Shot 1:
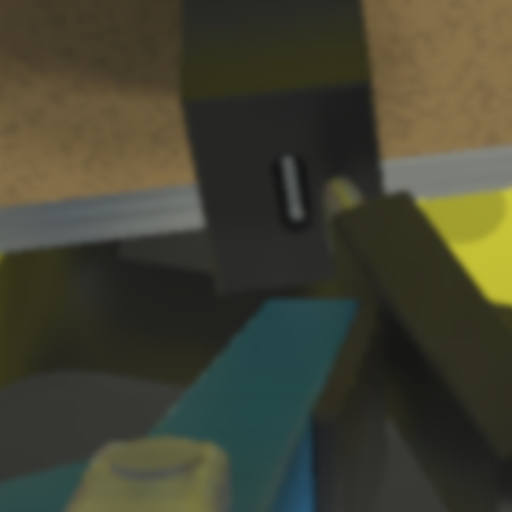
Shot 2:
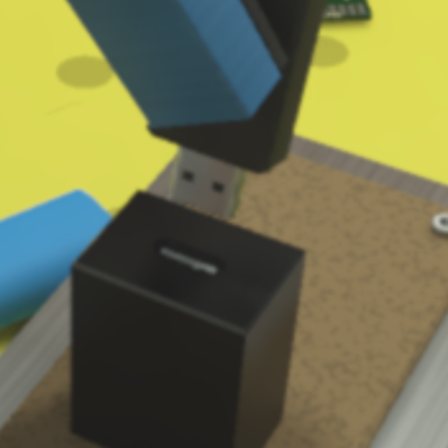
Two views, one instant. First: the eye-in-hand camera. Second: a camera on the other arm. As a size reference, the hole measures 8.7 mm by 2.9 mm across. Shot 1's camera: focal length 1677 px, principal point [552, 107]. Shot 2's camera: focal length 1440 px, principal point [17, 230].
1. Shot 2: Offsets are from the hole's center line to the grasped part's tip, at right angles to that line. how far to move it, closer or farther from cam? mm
closer, 3.6 mm

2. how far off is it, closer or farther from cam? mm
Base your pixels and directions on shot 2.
farther, 3.6 mm

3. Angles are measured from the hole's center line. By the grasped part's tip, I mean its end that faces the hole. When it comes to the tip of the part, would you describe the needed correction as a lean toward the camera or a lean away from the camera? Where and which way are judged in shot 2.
Away

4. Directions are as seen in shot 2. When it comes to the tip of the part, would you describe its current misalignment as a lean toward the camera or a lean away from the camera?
Toward

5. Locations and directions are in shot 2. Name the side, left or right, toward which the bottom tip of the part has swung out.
left

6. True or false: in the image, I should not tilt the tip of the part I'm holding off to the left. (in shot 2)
True

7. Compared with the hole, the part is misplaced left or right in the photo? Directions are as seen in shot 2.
Right

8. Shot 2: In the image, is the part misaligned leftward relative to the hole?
No
